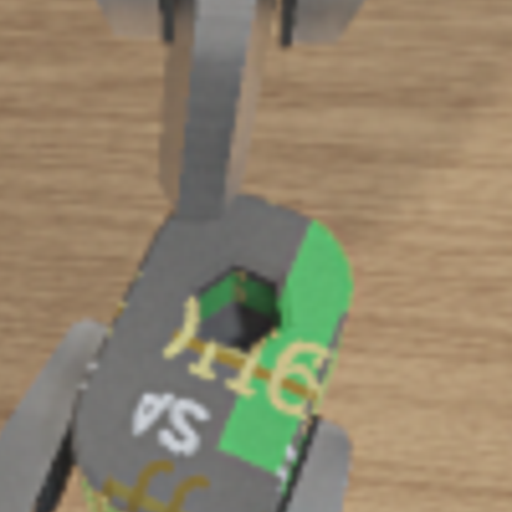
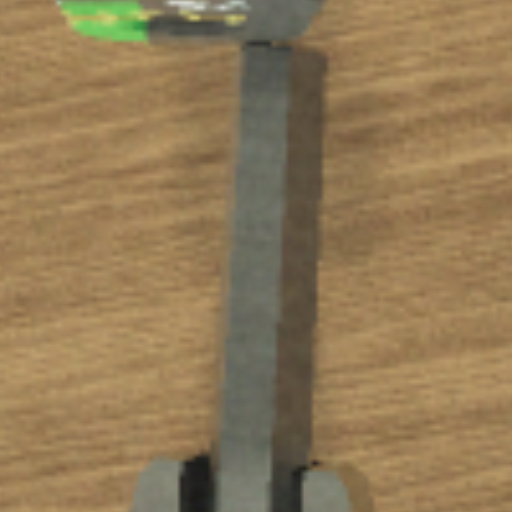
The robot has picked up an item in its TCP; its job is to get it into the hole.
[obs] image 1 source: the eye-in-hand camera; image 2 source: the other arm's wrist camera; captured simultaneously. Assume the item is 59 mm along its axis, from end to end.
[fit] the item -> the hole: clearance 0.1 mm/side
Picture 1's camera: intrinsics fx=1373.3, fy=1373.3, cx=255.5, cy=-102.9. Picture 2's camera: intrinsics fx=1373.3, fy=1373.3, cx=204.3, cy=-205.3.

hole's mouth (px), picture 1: (240, 303)
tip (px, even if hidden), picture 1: (199, 185)
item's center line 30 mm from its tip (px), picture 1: (217, 43)
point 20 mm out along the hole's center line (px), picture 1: (247, 221)
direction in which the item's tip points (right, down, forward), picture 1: [-0.09, 0.59, 0.80]
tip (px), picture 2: (280, 47)
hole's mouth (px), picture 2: (184, 27)
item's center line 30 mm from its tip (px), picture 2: (263, 391)
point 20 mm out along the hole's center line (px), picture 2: (179, 269)
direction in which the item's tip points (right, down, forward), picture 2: [0.07, -0.95, 0.29]
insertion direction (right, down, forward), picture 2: [0.02, -0.96, 0.30]
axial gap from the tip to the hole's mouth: 0.3 mm
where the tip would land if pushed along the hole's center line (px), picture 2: (280, 43)
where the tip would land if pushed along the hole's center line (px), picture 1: (199, 187)

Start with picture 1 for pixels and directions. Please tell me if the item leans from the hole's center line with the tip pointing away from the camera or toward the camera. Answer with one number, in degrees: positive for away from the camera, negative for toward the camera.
1

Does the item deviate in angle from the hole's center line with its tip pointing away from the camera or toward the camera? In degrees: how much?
away, 1 degree

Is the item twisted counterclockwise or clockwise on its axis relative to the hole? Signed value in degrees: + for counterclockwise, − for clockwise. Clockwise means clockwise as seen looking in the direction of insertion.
21

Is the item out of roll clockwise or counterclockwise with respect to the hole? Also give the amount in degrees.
counterclockwise, 21 degrees

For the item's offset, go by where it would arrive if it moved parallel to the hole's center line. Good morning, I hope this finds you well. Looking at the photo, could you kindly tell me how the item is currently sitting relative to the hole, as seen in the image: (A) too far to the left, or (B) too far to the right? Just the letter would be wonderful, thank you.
A

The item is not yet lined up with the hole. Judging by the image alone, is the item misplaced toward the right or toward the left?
Toward the left

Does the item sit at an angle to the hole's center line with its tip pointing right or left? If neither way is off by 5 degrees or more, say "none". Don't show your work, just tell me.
none

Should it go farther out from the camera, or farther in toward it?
Farther in toward the camera, 12.7 mm.

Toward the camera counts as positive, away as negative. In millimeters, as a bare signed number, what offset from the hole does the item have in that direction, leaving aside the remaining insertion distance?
-12.7
